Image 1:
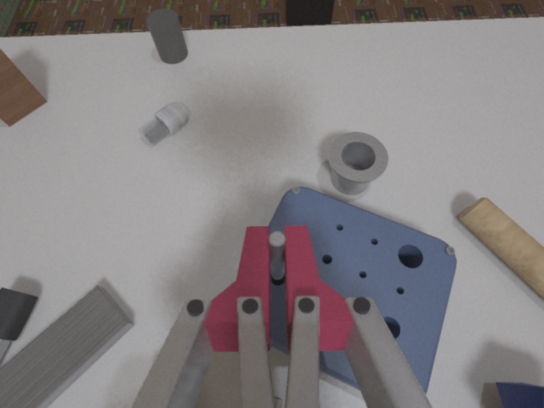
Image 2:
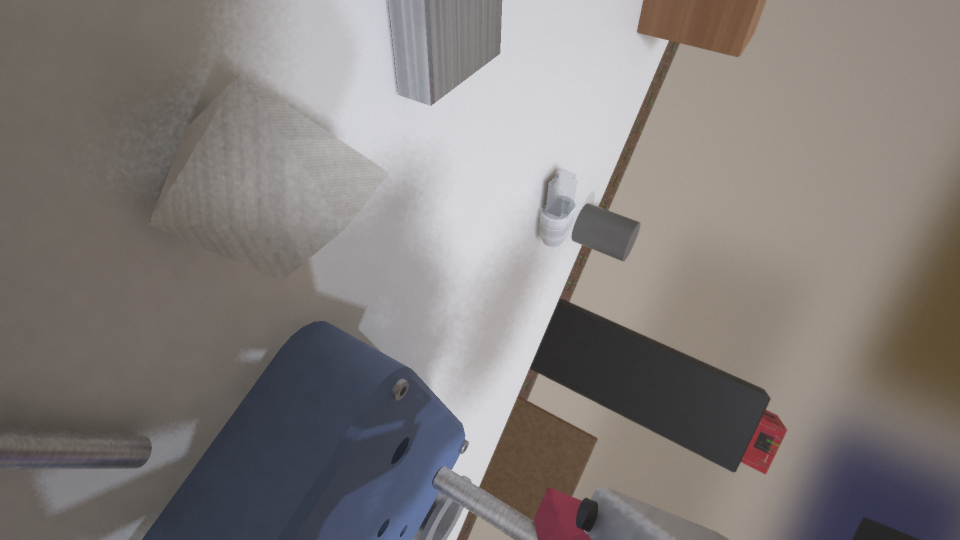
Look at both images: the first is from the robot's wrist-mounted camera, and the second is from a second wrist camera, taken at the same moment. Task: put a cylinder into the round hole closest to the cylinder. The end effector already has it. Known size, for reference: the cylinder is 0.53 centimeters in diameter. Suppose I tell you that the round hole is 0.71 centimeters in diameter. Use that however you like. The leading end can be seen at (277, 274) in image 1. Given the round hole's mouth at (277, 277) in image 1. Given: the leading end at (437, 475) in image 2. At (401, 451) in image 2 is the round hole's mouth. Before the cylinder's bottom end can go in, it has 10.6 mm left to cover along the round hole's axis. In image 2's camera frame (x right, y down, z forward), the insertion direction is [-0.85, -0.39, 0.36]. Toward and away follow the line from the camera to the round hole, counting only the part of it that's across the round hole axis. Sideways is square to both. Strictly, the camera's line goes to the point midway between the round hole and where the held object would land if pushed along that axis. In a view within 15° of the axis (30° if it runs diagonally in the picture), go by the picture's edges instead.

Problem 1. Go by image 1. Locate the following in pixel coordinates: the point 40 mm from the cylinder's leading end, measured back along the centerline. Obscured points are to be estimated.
(277, 246)
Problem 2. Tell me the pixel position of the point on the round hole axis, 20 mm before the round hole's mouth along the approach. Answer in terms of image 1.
(277, 267)
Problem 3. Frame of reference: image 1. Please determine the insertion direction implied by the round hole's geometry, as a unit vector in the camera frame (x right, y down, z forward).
[0.02, 0.43, 0.90]
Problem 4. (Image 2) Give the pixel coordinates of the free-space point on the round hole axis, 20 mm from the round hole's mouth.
(473, 496)
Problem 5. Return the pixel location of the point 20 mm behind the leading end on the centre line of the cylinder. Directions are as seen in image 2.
(513, 523)
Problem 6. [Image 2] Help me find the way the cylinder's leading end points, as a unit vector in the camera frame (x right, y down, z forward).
[-0.85, -0.39, 0.36]
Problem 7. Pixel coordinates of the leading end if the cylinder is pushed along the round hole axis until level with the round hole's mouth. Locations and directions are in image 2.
(400, 452)
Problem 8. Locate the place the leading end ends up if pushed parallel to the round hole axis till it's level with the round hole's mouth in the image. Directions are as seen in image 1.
(277, 279)
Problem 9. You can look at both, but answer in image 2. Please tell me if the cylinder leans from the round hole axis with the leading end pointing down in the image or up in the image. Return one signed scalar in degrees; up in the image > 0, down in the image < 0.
0.0
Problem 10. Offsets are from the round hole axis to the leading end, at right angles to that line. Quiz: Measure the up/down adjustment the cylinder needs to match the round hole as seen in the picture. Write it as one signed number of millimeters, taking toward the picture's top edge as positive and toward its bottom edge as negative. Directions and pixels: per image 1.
+0.7 mm
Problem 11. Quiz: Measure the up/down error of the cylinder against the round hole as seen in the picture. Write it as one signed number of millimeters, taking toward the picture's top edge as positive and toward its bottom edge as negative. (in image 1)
-0.7 mm
